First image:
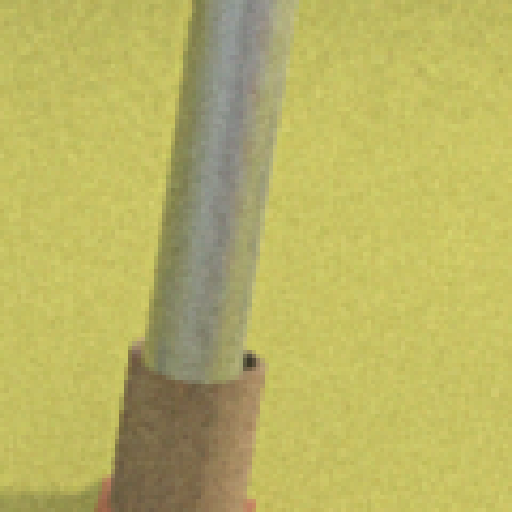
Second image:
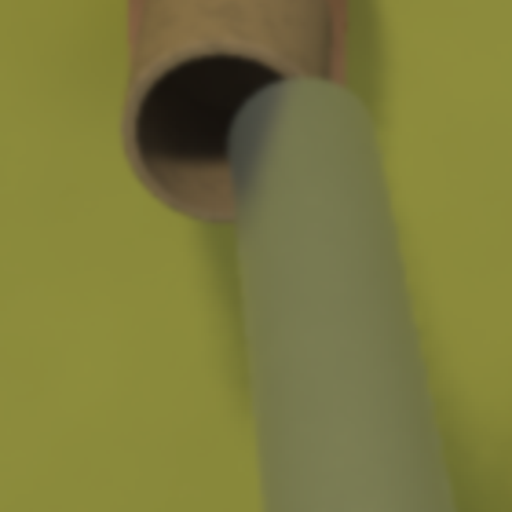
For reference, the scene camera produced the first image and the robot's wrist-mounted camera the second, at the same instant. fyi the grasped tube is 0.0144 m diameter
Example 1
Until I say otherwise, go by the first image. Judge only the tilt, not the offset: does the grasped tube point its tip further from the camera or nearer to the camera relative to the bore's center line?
further

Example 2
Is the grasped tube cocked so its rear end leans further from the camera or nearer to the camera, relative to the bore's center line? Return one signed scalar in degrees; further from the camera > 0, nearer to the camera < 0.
-6

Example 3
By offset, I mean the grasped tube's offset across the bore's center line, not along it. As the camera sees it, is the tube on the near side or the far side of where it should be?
the near side

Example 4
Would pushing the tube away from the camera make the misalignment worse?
No
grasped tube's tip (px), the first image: (191, 363)
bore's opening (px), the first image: (198, 354)
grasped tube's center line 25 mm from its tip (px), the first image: (215, 203)
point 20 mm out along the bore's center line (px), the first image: (216, 225)
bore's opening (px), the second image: (224, 134)
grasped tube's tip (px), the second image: (303, 145)
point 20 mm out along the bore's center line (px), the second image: (212, 236)
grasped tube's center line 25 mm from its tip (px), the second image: (322, 275)
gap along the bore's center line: 1 mm
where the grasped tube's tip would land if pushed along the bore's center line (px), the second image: (303, 141)
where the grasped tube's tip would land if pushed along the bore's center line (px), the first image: (191, 368)
